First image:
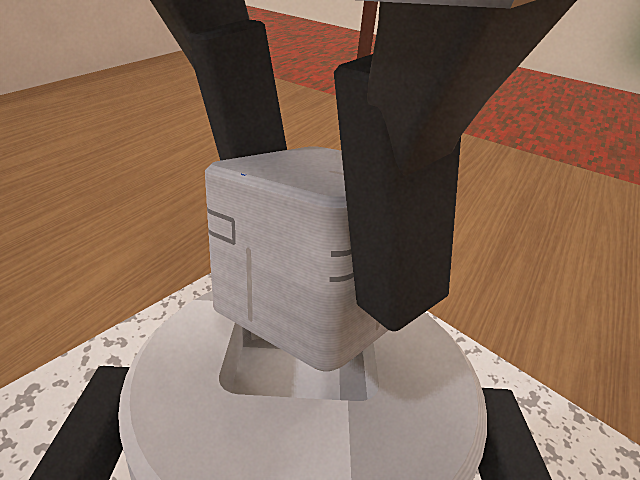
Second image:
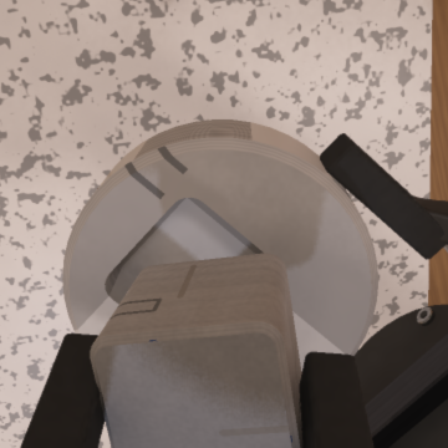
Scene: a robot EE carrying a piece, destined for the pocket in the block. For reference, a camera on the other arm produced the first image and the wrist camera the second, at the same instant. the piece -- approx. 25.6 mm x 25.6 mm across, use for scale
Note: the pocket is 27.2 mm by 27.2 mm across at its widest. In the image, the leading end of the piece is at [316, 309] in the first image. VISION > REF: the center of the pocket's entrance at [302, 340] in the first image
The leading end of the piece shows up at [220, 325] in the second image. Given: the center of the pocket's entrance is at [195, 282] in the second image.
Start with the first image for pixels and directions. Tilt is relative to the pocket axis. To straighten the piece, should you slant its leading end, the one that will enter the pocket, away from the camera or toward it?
away
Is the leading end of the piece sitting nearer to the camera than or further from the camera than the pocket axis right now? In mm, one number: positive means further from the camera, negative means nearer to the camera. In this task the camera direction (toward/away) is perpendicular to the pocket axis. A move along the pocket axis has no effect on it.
-5.2
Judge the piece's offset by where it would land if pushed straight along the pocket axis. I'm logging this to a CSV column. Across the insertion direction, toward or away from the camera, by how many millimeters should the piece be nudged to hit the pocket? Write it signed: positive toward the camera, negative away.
-5.2
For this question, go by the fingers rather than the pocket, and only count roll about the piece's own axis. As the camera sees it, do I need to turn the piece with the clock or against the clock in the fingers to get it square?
with
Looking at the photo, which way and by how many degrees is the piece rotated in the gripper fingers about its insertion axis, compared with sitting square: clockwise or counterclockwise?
counterclockwise, 14°
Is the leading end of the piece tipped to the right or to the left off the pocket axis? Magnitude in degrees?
1 degree right
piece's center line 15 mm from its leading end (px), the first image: [320, 224]
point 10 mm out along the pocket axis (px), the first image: [304, 297]
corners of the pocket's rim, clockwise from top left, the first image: [243, 294], [368, 301], [381, 402], [213, 392]
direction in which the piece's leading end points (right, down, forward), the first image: [-0.04, 0.92, 0.39]
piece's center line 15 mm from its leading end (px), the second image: [207, 378]
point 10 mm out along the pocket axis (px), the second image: [190, 311]
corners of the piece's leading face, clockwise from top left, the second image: [142, 269], [278, 255], [297, 380], [167, 390]
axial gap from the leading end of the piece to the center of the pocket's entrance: 11.6 mm
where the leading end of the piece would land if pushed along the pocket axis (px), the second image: [222, 291]
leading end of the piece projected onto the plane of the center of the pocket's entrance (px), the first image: [313, 361]
